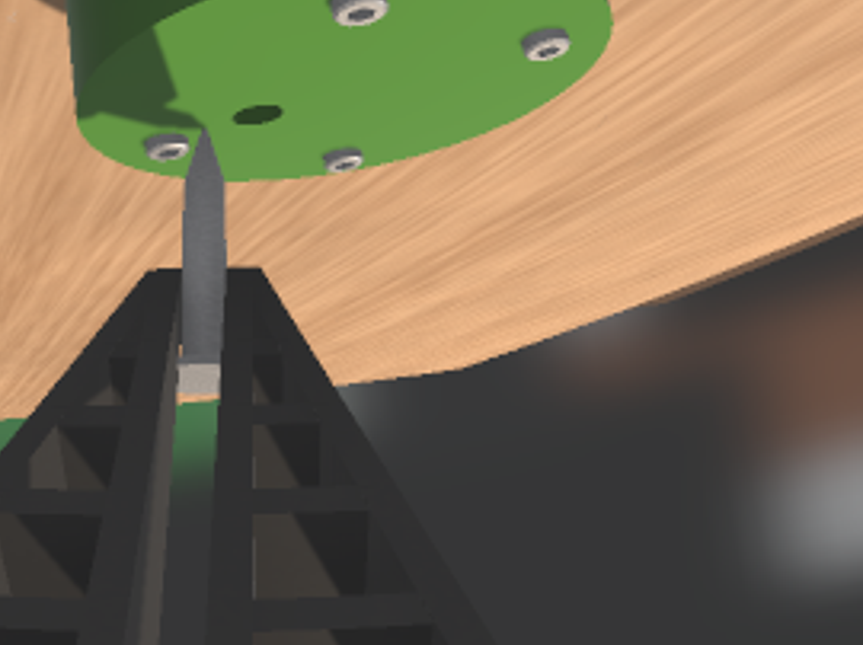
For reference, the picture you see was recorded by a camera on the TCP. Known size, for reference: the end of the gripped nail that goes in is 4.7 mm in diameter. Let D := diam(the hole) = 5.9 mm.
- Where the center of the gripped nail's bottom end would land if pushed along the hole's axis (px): (204, 128)
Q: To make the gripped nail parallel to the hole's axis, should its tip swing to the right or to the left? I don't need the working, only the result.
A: Left
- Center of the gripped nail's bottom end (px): (204, 130)
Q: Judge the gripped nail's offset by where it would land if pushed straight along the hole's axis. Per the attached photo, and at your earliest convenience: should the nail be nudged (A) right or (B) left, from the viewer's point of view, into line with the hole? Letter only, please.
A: A
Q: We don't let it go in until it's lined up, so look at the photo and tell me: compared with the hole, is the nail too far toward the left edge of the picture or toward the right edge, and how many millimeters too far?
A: Toward the left edge, 6 mm
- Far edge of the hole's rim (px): (258, 124)
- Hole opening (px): (257, 115)
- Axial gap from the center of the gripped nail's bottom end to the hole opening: 0 mm
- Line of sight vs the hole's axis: 69°
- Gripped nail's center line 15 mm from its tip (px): (204, 250)
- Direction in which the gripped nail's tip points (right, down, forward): [-0.02, -0.87, 0.50]
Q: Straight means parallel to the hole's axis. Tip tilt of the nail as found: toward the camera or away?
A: As found, the tip is tilted 12° away from the camera.
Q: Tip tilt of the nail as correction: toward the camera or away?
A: As correction, the tip should be tilted 12° toward the camera.
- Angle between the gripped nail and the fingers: 38°
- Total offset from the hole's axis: 6 mm
